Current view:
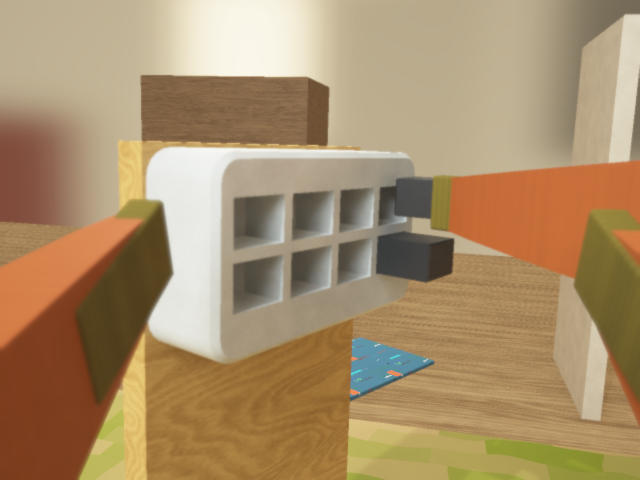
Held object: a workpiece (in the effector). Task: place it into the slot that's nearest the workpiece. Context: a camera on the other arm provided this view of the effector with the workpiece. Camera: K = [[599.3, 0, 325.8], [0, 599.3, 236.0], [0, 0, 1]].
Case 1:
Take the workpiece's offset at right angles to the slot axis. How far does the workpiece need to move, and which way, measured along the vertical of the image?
4.1 mm toward the bottom
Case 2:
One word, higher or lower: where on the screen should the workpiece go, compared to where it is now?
lower
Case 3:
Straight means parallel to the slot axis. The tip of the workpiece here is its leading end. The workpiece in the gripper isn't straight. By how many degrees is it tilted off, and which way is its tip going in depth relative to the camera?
10°, tip toward the camera
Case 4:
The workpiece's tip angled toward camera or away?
toward
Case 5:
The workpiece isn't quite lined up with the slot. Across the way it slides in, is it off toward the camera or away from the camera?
away
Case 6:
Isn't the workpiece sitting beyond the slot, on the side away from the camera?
Yes
